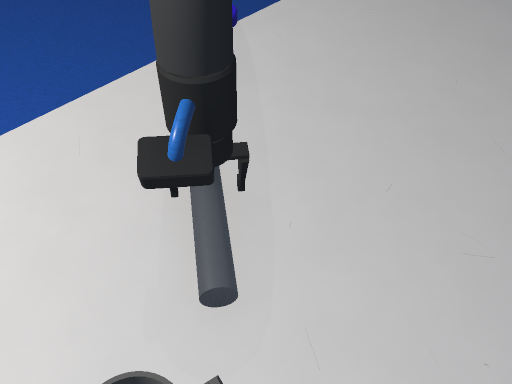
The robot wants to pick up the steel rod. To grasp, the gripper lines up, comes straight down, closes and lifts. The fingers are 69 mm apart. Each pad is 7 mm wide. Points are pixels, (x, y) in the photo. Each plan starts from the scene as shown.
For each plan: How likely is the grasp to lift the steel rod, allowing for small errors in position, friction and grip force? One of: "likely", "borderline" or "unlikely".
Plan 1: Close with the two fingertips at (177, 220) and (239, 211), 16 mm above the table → borderline
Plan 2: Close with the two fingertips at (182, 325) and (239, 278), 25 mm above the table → unlikely
